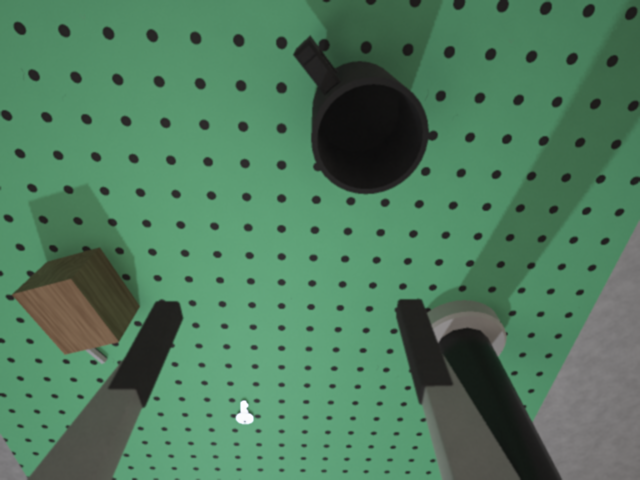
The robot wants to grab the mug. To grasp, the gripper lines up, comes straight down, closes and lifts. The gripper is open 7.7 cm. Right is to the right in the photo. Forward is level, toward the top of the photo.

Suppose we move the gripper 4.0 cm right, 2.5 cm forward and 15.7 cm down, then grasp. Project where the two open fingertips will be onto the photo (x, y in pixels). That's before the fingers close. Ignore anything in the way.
(303, 127) and (417, 126)

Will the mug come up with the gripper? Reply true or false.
true
